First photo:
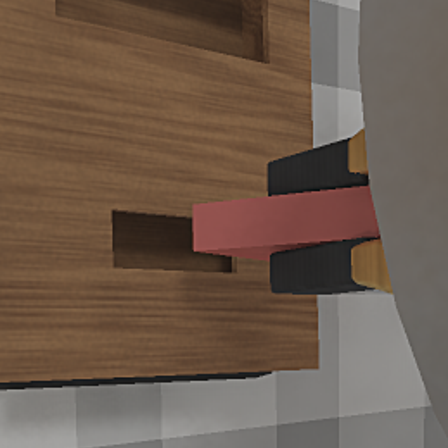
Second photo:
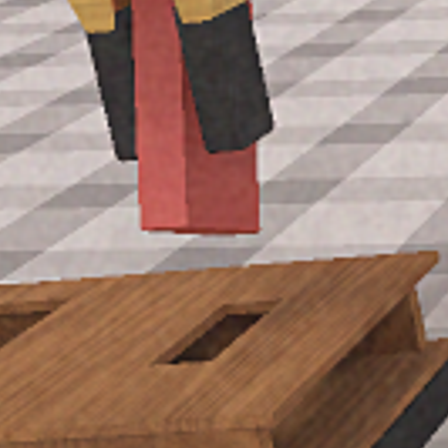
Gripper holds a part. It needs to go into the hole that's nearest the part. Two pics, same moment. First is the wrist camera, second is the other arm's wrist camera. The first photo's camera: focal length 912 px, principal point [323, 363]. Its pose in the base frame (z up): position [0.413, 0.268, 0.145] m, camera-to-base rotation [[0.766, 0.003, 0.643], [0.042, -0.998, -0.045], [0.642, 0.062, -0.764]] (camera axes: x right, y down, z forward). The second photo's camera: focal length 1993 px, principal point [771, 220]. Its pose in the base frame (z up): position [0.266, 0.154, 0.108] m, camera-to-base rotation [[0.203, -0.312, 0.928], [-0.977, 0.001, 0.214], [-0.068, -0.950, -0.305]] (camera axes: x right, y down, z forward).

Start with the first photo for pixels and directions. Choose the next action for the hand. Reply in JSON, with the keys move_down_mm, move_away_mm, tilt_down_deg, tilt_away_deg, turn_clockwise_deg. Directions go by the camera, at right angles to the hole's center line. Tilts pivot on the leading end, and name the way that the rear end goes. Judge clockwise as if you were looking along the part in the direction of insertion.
{"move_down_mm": -0.6, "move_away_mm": -1.4, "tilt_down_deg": -6, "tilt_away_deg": -20, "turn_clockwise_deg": 0}
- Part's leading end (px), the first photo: [233, 235]
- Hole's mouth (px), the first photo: [177, 242]
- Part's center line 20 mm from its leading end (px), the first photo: [356, 224]
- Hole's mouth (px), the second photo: [217, 331]
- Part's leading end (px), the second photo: [202, 232]
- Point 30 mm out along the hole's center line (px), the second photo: [165, 109]
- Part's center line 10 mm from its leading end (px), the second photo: [199, 155]
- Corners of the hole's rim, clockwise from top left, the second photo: [147, 365], [223, 303], [283, 299], [211, 361]
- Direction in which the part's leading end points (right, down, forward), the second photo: [0.05, 1.00, -0.05]
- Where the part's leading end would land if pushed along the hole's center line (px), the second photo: [224, 327]
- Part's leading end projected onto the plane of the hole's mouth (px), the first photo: [186, 244]

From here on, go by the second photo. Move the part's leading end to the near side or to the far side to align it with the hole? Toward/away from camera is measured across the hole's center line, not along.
Near side

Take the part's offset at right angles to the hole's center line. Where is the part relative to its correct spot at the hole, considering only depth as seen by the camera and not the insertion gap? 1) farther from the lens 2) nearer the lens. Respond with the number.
1

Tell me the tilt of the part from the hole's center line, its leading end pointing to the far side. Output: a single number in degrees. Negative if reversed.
-18

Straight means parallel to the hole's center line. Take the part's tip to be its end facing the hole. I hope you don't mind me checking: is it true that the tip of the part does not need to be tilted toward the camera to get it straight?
Yes
